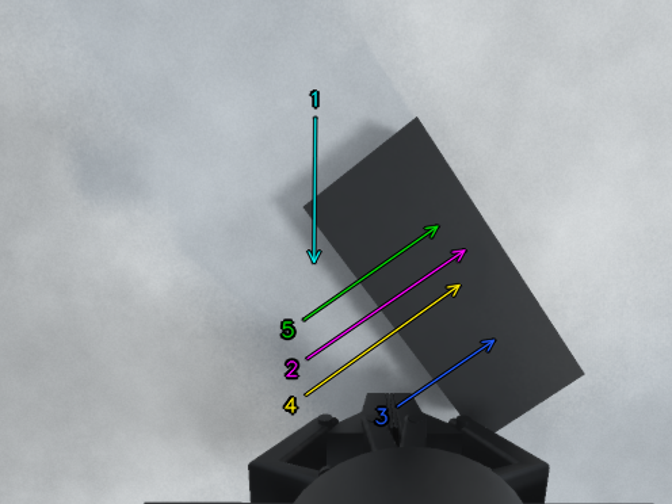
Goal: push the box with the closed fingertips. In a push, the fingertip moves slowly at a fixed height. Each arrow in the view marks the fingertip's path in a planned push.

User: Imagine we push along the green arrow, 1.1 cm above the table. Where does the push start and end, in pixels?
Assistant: From [303, 319] to [437, 226]

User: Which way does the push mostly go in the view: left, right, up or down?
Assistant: right

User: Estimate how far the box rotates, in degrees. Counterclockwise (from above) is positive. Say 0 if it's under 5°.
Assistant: -49
